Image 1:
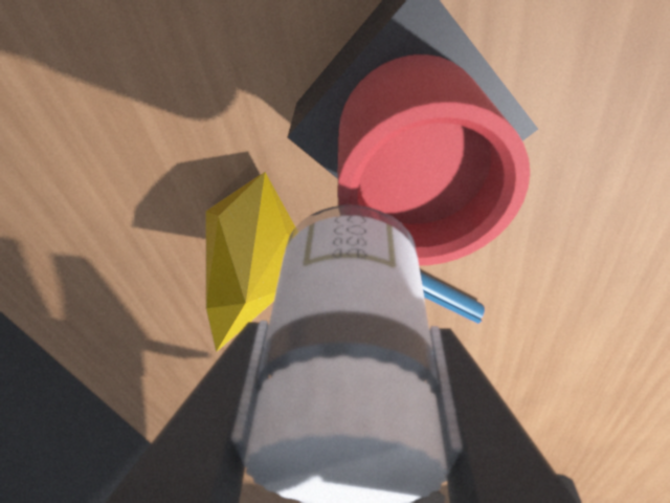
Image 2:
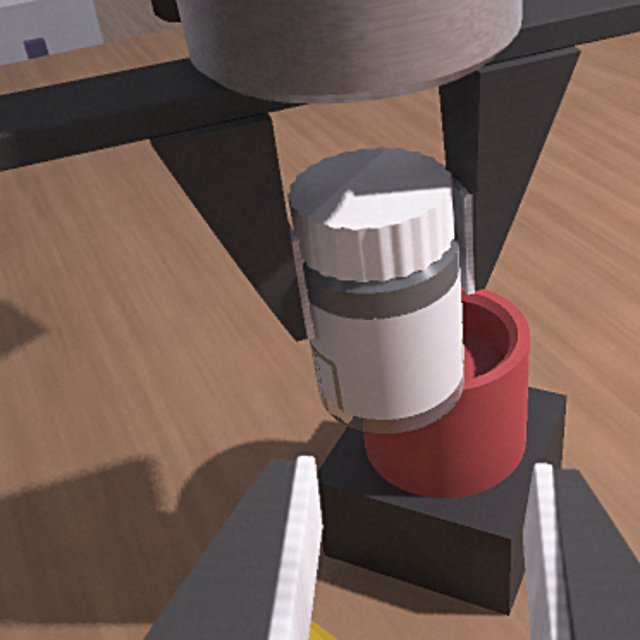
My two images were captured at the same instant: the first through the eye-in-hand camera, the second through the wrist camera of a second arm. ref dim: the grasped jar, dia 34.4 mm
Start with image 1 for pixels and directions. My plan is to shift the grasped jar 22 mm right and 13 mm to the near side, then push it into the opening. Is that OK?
Yes. It's already straight, so go ahead.
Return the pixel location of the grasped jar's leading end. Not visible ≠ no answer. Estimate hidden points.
(350, 253)
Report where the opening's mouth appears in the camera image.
(430, 197)
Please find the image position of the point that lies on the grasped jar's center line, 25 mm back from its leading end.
(348, 329)
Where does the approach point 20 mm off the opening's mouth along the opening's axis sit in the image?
(447, 251)
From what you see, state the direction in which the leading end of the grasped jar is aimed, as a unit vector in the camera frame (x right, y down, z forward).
[0.05, -0.67, 0.74]
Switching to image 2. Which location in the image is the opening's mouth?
(441, 332)
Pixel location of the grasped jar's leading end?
(391, 386)
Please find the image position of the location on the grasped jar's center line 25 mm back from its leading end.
(382, 303)
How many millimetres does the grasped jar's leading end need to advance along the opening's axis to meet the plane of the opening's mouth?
2 mm
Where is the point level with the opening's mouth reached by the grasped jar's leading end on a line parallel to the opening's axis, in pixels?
(392, 392)
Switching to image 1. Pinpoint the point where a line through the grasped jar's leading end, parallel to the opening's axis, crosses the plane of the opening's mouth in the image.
(350, 249)
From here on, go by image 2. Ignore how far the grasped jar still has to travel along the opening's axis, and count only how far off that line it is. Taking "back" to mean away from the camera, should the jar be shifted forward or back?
back
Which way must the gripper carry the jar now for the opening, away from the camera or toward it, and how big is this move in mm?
Away from the camera, 22 mm.
